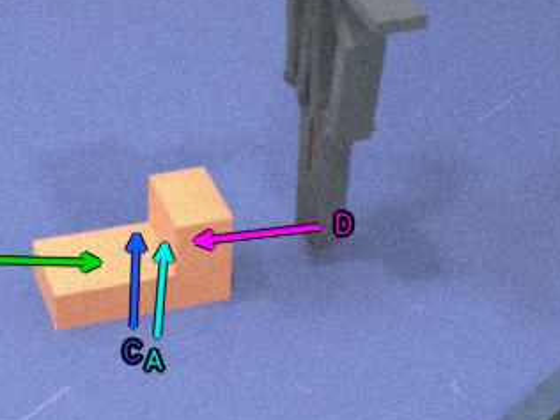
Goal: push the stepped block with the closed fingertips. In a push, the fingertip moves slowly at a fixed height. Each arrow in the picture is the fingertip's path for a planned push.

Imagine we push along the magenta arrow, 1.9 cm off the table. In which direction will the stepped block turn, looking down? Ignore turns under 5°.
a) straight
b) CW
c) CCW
a
